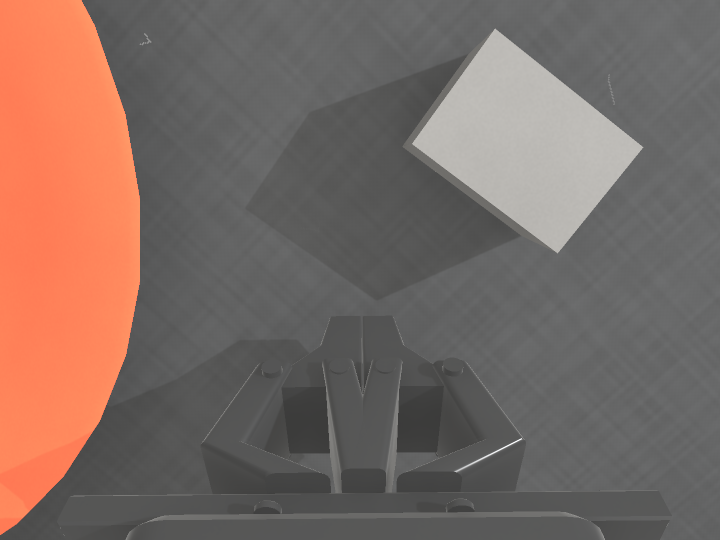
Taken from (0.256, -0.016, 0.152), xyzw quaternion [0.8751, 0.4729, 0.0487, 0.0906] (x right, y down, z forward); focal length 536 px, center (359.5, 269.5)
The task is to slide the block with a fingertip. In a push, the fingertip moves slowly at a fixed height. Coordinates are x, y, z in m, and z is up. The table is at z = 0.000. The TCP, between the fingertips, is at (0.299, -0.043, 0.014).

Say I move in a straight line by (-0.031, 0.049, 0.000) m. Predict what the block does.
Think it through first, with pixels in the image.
The push goes from (362, 348) to (456, 149).
In the image, it goes mostly up.
The center of mass is at (510, 146).
The push's line passes left of the center of mass.
Pushing up, left of the center of mass, turns it clockwise.
Answer: It slides, and turns clockwise by about 15° (seen from above).

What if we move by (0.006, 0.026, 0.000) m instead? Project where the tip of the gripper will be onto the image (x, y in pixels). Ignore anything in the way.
(456, 314)

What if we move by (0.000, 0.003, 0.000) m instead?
(372, 342)
